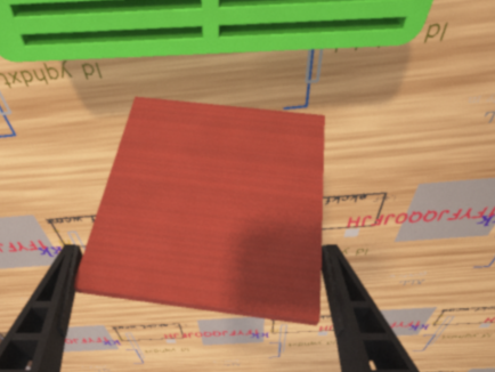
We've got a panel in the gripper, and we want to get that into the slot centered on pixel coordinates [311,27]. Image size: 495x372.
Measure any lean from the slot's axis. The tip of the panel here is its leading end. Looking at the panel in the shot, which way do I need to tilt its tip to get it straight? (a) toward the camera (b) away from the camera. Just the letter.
b
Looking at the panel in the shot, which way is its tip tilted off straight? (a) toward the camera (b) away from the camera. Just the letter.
a
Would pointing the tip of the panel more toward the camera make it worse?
Yes
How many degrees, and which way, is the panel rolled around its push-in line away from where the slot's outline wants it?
2° clockwise.
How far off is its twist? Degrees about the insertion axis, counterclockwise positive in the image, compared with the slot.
-2
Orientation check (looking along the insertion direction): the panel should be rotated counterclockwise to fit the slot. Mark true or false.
True
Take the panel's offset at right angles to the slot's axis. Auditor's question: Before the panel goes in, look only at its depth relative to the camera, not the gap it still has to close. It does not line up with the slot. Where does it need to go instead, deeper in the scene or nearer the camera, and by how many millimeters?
Nearer the camera, 4.5 mm
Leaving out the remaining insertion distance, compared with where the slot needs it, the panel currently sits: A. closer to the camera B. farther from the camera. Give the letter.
B
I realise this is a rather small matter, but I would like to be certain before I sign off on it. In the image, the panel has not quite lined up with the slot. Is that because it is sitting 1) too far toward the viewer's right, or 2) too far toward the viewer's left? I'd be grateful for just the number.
2
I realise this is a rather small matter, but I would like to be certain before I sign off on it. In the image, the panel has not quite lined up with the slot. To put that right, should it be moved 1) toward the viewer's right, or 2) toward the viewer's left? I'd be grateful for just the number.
1
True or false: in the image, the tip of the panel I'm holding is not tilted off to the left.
True
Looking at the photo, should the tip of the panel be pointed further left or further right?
It should be pointed further left.
